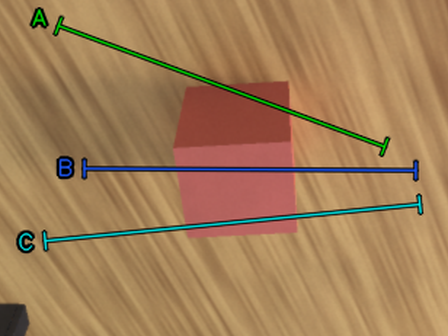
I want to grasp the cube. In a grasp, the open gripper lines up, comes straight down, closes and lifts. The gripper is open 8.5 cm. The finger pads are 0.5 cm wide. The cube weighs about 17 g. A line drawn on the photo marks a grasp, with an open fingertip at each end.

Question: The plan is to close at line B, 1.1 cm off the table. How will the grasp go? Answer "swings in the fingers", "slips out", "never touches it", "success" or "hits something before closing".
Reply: success
